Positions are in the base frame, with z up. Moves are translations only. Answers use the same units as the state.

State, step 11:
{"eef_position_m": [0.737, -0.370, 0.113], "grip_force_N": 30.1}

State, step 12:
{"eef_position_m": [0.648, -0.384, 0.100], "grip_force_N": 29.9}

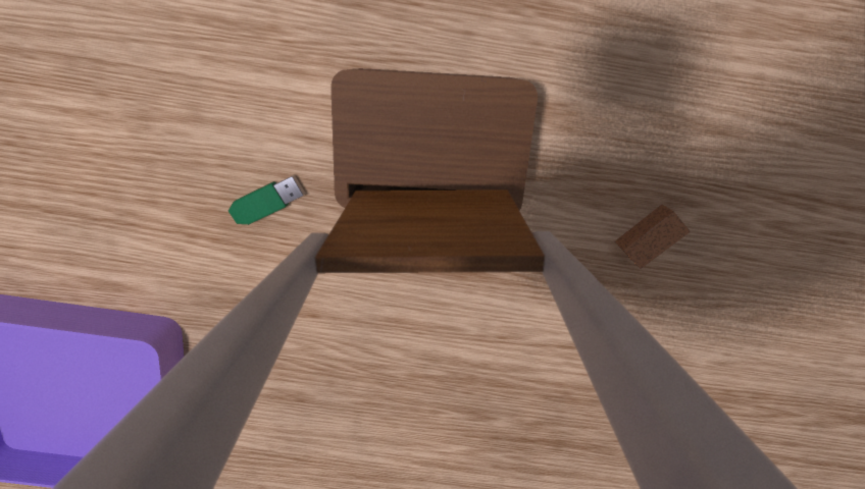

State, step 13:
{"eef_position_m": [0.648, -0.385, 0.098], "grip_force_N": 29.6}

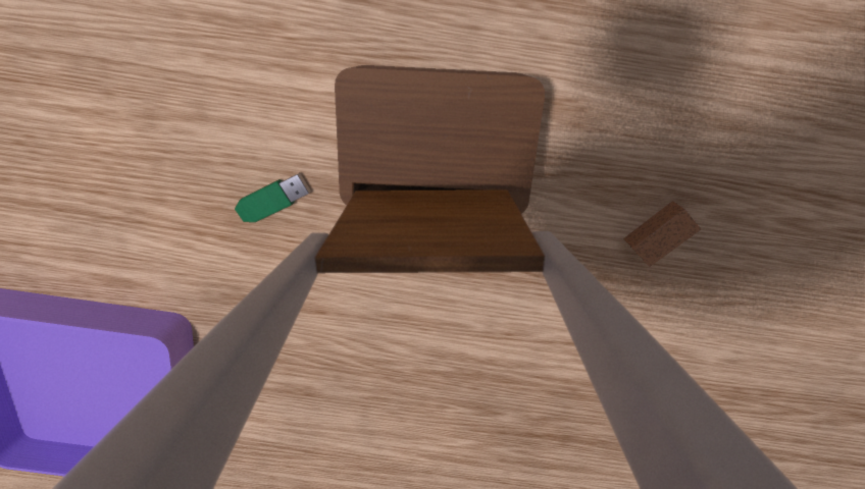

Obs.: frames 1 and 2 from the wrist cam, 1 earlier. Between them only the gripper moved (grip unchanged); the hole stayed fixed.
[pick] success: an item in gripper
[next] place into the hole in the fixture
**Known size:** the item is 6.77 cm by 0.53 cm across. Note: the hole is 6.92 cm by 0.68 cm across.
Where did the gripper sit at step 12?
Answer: [0.648, -0.384, 0.100]
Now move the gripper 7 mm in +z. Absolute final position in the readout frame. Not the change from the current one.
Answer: [0.648, -0.385, 0.105]
